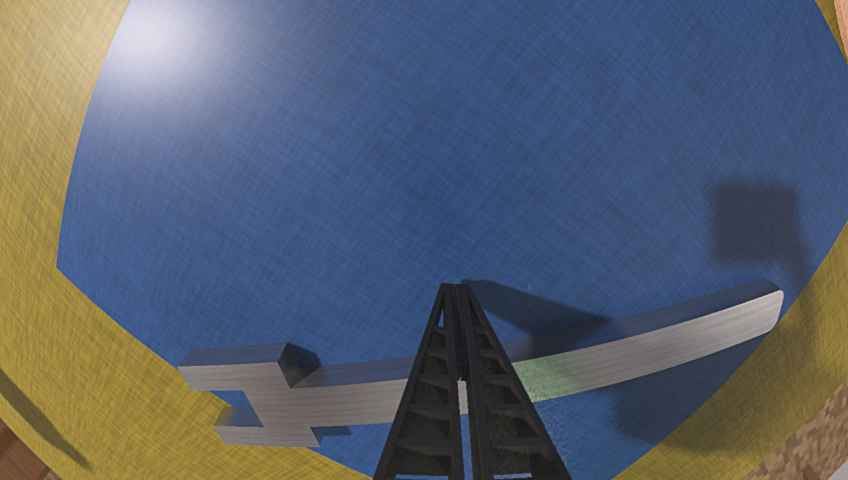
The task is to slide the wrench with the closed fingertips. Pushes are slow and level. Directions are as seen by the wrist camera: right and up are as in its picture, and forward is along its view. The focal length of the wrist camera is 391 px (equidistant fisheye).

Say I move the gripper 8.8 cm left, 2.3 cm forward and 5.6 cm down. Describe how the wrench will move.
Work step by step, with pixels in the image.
The push goes from [454, 291] to [245, 406].
In the image, it goes mostly left.
The center of mass is at [474, 380].
The push's line passes above the center of mass.
Pushing left, above the center of mass, turns it counterclockwise.
Answer: It slides, and turns counterclockwise by about 10° (seen from above).

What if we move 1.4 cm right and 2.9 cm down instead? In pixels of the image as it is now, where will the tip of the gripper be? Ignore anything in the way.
[495, 376]
